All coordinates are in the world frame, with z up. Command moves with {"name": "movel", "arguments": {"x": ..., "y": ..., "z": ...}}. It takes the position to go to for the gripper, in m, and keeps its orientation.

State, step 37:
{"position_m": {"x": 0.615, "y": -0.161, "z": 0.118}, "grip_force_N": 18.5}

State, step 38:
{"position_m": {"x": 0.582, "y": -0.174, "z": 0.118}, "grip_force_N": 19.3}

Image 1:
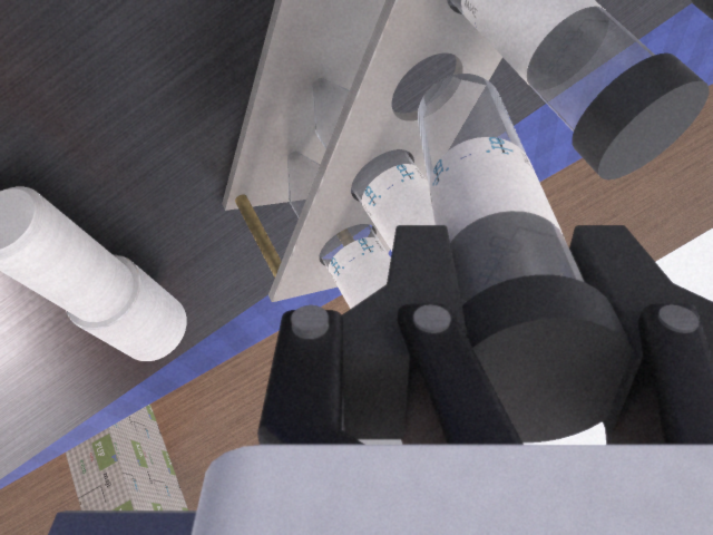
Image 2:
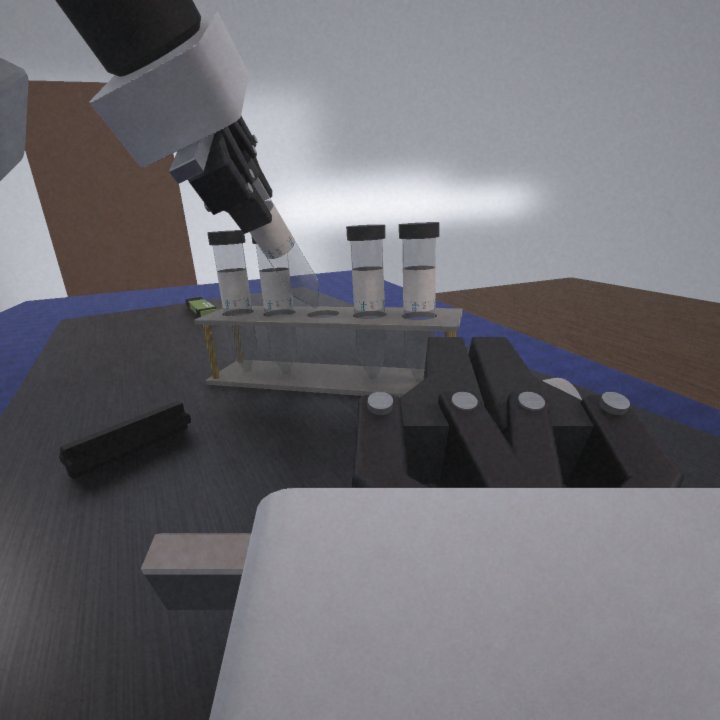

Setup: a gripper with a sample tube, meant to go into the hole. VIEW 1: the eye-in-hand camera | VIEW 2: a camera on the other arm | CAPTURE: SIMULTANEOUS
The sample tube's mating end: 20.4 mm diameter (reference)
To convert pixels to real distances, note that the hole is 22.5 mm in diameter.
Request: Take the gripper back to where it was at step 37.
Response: {"name": "movel", "arguments": {"x": 0.615, "y": -0.161, "z": 0.118}}
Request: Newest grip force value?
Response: 19.3 N
